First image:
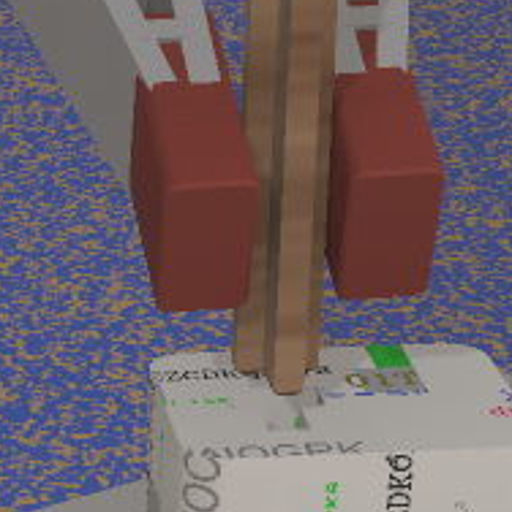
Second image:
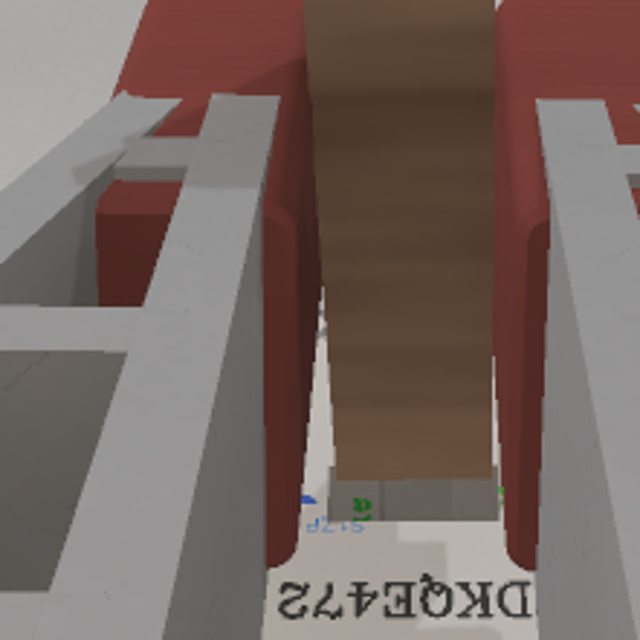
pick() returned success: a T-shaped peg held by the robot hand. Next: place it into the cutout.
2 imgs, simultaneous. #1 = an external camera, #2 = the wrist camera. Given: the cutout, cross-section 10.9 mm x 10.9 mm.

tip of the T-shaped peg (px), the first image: (279, 380)
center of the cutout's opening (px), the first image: (280, 410)
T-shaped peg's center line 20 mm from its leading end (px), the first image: (287, 216)
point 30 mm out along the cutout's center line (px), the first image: (292, 163)
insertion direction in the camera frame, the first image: [0.01, 0.91, 0.41]
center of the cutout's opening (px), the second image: (414, 451)
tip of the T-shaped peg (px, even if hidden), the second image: (414, 425)
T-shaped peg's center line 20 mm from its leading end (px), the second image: (408, 201)
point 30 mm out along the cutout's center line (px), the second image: (404, 110)
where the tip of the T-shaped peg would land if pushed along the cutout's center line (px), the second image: (415, 459)
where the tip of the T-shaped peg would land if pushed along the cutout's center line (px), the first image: (278, 408)
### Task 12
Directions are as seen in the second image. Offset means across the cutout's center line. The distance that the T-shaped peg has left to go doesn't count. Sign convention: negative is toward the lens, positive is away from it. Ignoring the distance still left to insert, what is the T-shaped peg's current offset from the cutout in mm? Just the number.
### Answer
-0.7
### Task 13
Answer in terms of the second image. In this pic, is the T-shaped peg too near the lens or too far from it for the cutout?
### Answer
Too near
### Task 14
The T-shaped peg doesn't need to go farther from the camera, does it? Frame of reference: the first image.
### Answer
No, it doesn't.
